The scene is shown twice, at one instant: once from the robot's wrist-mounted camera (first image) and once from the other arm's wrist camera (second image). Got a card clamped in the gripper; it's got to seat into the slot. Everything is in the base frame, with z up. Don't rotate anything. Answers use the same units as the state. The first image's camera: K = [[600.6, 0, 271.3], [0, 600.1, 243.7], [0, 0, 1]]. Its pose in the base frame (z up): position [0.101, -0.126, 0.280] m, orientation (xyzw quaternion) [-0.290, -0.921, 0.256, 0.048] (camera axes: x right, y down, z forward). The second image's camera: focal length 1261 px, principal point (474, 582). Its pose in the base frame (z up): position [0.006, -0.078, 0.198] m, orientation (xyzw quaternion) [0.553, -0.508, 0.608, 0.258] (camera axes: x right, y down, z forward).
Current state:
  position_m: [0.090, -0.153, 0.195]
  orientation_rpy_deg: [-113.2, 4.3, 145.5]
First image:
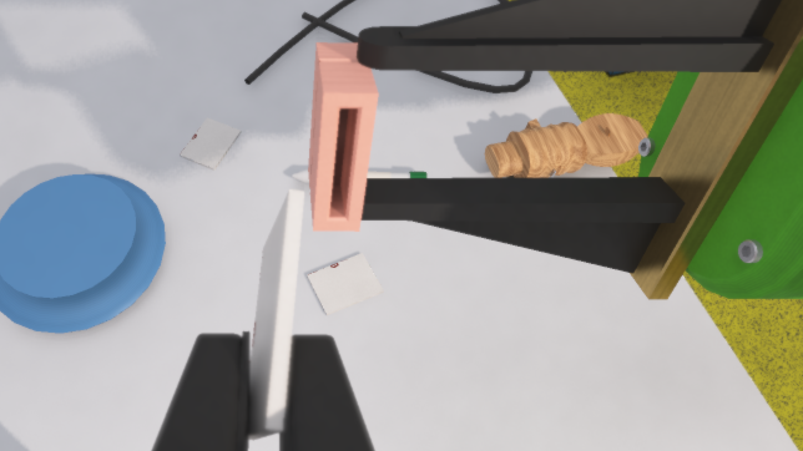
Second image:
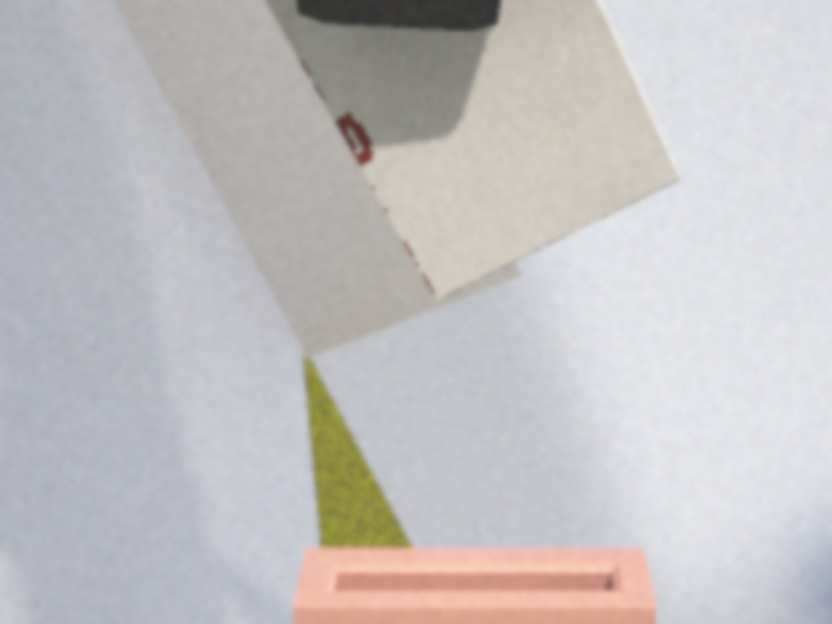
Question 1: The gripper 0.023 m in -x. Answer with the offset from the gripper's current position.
[-0.023, 0.000, 0.000]

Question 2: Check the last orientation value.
[-113.2, 4.3, 145.5]

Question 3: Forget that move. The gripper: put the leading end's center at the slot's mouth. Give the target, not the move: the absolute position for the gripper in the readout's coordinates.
[0.068, -0.165, 0.178]
